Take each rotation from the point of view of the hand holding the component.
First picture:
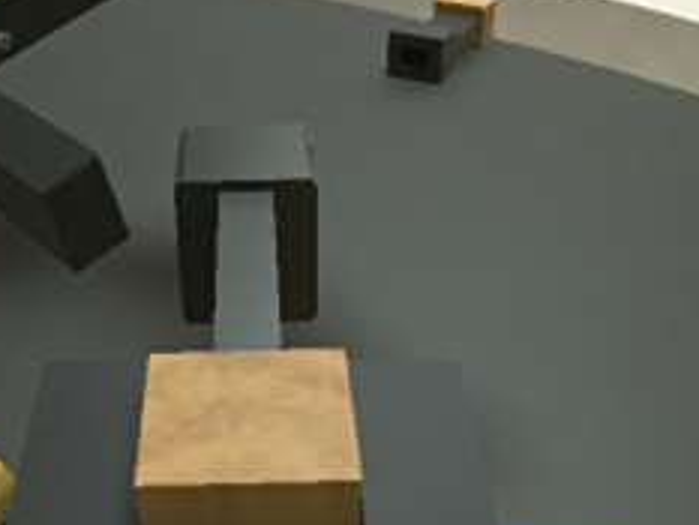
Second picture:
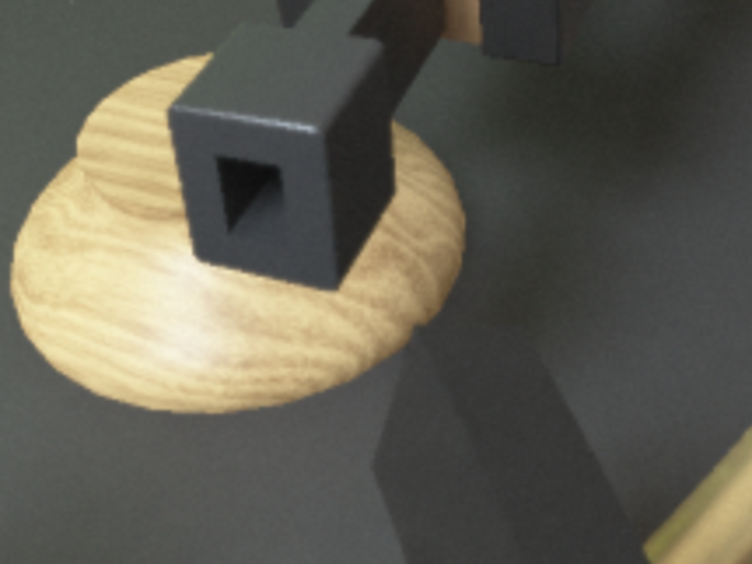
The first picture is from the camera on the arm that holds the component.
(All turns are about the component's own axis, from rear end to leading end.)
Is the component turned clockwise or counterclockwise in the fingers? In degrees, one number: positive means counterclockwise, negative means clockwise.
2
